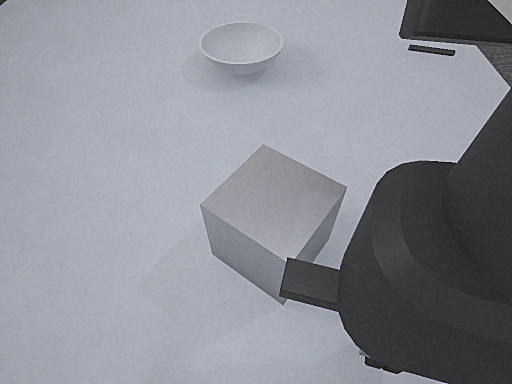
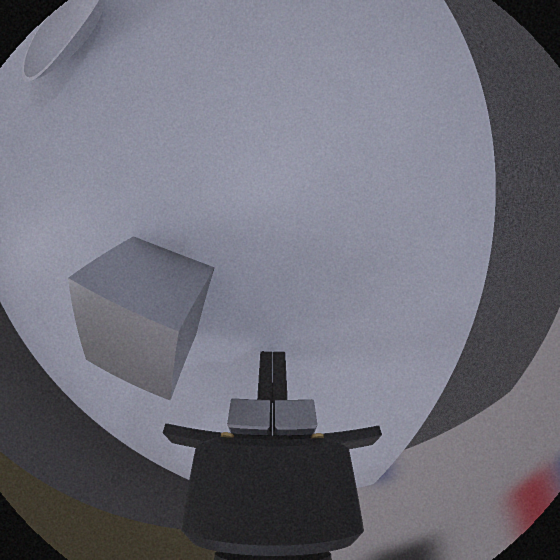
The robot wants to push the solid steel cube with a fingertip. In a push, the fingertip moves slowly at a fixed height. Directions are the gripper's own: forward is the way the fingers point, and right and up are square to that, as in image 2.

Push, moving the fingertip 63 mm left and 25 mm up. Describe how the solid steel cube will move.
It slides, and turns clockwise by about 45° (seen from above).

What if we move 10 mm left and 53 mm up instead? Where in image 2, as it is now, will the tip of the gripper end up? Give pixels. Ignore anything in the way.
(252, 278)

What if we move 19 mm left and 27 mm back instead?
(236, 394)

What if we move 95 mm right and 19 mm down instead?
(400, 368)
